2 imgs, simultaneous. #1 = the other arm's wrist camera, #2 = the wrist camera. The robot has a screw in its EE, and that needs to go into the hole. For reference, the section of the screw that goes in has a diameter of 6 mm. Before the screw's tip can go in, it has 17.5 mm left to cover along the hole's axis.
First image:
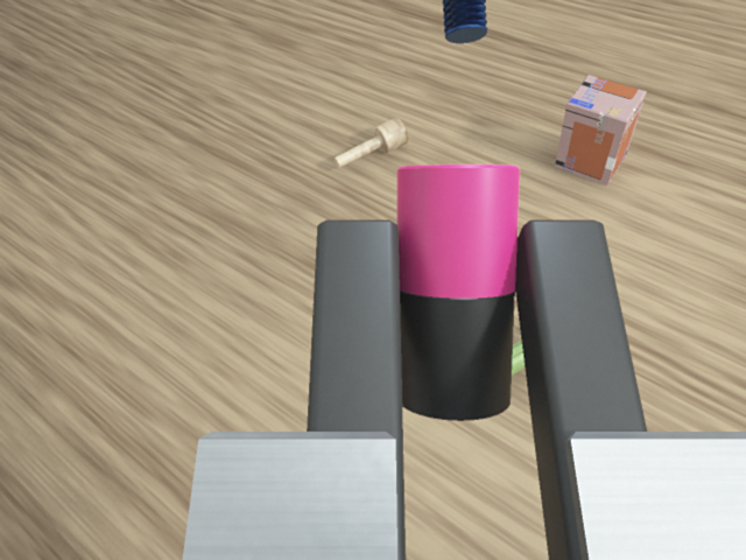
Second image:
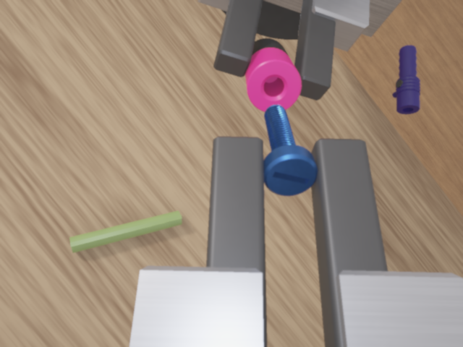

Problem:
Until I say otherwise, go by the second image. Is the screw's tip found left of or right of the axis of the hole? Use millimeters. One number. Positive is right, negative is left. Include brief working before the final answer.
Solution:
Tip at (275, 113), hole at (274, 87)
Gap along the axis ≈ 17.5 mm
Pushed straight in, it lands at (269, 92)
Its miss has a component of 6.2 px left
Scale that way ≈ 3.32 px/mm
Offset = 6.2 / 3.32 = 1.9 mm
Answer: -1.9
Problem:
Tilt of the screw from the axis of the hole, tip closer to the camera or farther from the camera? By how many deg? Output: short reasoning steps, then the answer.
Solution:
Tip at (275, 113)
20 mm back along its center line: (286, 159)
If it were straight, that would be at (284, 148)
The difference has a component of 11.4 px farther from the camera
At about 3.98 px/mm, that's 11.4 / 3.98 = 2.9 mm
Its rear end leans asin(2.9 / 20) = 8° that way, so its tip points closer to the camera
Answer: 8° closer
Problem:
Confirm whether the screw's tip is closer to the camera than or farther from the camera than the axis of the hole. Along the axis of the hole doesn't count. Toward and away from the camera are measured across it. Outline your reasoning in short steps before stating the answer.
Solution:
The second image: tip at (275, 113), hole at (274, 87)
The first image: tip at (466, 36), hole at (457, 166)
Let g be the gap along the axis, d the offset away from the second image's camera, and s the offset to the right in the second image
s ≈ -1.9 mm
In the second image it looks 6.4 mm out along the axis: 0.32 g + 0.95 d + 0.02 s = 6.4
In the first image it looks 17.5 mm out along the axis: 1.0 g - 0.02 d + 0.02 s = 17.5
Solving: g = 17.6 mm, d = 0.9 mm
Answer: Farther
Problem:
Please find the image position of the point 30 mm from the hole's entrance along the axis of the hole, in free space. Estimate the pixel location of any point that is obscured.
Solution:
(287, 128)
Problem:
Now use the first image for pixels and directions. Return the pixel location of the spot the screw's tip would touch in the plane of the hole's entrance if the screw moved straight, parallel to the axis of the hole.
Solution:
(463, 167)
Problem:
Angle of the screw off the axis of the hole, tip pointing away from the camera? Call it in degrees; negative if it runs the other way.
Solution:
-7
